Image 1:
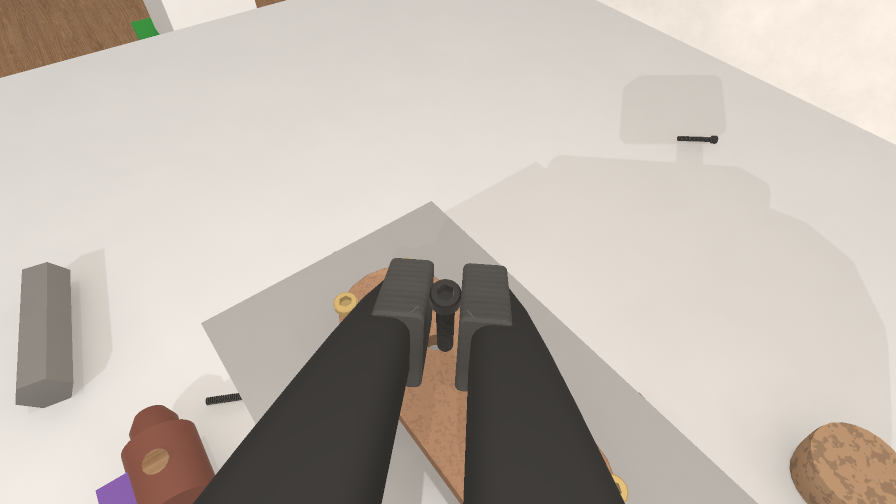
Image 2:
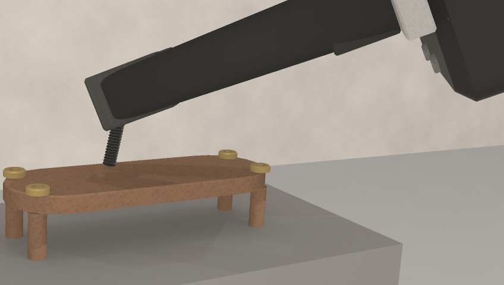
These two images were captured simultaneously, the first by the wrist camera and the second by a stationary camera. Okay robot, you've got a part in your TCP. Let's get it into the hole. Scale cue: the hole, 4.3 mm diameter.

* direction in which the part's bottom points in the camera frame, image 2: [-0.25, 0.94, 0.22]
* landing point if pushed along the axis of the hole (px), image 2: [108, 173]
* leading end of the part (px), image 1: [445, 344]
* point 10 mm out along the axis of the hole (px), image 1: [435, 320]
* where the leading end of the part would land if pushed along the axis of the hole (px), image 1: [445, 350]
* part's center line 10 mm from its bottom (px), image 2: [116, 132]
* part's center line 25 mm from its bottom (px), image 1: [445, 302]
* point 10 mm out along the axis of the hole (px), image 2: [100, 141]
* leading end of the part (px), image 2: [109, 164]
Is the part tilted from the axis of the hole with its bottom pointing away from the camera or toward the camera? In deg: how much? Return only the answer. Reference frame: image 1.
away, 11°
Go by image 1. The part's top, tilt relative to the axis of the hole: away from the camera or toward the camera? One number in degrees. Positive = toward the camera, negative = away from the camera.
11
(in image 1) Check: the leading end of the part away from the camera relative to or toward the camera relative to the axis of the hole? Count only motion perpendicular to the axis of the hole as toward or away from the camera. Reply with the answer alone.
toward
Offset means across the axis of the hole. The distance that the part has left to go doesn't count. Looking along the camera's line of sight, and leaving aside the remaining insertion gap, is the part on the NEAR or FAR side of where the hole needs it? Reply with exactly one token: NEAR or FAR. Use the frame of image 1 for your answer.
NEAR
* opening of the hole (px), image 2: [99, 175]
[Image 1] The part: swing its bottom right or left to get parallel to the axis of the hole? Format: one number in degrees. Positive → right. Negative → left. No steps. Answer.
0
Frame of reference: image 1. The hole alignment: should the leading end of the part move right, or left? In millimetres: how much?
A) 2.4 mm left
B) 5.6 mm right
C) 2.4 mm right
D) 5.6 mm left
A
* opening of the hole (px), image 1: [435, 342]
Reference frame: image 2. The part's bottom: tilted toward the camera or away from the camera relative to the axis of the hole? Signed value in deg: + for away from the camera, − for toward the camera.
3
